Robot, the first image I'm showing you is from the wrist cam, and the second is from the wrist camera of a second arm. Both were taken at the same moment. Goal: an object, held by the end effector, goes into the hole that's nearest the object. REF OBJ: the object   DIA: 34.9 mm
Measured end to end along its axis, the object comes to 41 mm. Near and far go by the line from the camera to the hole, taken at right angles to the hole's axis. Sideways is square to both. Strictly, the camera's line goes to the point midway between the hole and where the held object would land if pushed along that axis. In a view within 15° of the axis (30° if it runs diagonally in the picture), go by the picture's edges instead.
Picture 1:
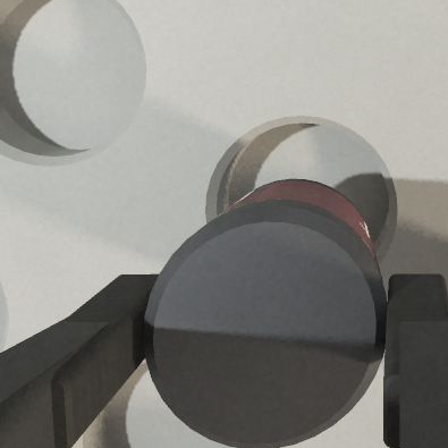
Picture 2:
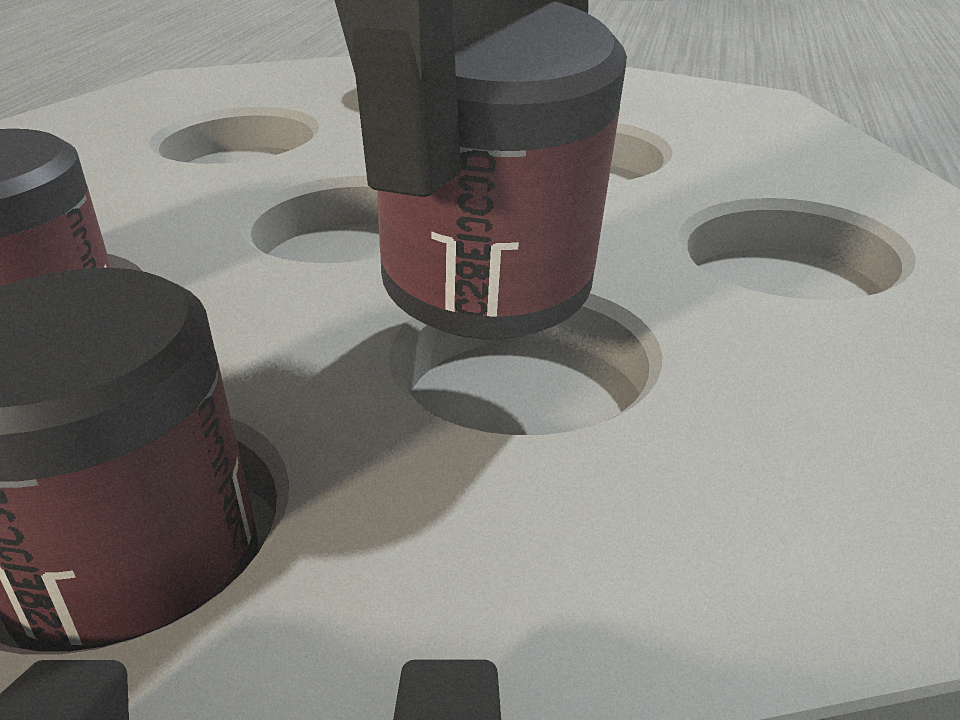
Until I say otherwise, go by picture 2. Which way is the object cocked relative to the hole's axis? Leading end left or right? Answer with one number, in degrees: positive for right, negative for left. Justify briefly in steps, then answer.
Leading end at [486, 280]
30 mm back along its center line: [496, 111]
If it were straight, that would be at [482, 101]
The difference has a component of 13.6 px right
At about 6.85 px/mm, that's 13.6 / 6.85 = 2.0 mm
Its tail end leans asin(2.0 / 30) = 4° that way, so its leading end points left
=> -4
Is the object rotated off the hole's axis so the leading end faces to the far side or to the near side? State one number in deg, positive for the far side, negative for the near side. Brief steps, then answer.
If it were straight, the object would be seen about 61° from end-on
It's seen about 54° from end-on
Its tail end leans 61 - 54 = 7° to the near side, so its leading end points to the far side
=> 7
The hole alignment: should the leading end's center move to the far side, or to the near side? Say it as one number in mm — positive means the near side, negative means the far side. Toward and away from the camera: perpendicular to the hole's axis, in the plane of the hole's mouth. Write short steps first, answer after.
Picture 2: leading end at [486, 280], hole at [524, 350]
Picture 1: leading end at [294, 256], hole at [302, 210]
Let g be the gap along the axis, d the offset away from picture 2's camera, and s the offset to the right in picture 2
s ≈ -6.3 mm
In picture 2 it looks 11.7 mm out along the axis: 0.84 g + 0.55 d + 0.01 s = 11.7
In picture 1 it looks 9.4 mm out along the axis: 0.32 g + 0.78 d - 0.54 s = 9.4
Solving: g = 12.3 mm, d = 2.7 mm
=> 2.7
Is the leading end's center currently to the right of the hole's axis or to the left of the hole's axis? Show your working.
Leading end at [486, 280], hole at [524, 350]
Gap along the axis ≈ 12.3 mm
Pushed straight in, it lands at [488, 342]
Its miss has a component of 36.2 px left
Scale that way ≈ 5.77 px/mm
Offset = 36.2 / 5.77 = 6.3 mm
=> left
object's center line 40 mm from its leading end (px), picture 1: [269, 327]
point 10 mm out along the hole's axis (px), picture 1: [294, 223]
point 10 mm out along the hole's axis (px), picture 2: [524, 299]
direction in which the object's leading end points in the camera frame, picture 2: [-0.04, 0.75, 0.66]
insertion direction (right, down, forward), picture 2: [0.02, 0.83, 0.56]
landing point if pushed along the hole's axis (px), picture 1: [303, 238]
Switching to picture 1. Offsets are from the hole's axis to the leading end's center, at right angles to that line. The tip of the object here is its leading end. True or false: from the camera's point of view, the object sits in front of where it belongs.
False
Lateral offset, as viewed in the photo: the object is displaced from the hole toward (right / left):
Right
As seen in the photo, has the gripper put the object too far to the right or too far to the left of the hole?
It has put it too far to the right.
